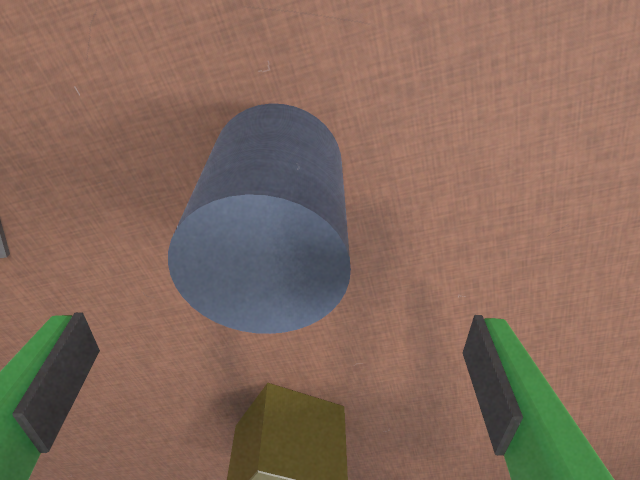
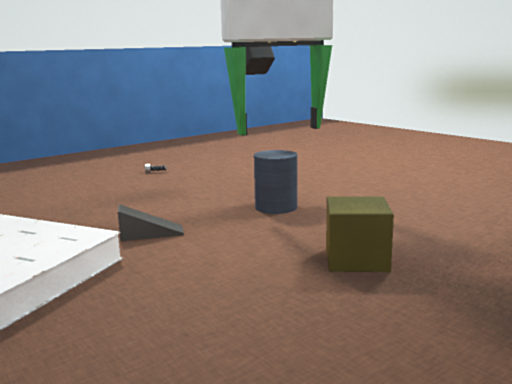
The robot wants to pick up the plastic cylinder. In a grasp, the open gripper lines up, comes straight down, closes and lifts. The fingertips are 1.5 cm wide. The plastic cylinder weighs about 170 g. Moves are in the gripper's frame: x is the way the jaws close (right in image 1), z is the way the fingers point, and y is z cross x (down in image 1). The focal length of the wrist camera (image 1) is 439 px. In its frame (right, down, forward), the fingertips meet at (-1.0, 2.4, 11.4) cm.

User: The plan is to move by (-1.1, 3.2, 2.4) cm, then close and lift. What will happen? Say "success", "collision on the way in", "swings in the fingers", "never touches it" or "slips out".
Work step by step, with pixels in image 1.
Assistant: Open fingertips: (117, 341) and (398, 343)
Their height above the table: 7.7 cm
Way in: clear.
Between the pads: nothing. They close 0.5 cm short of it.
Answer: never touches it
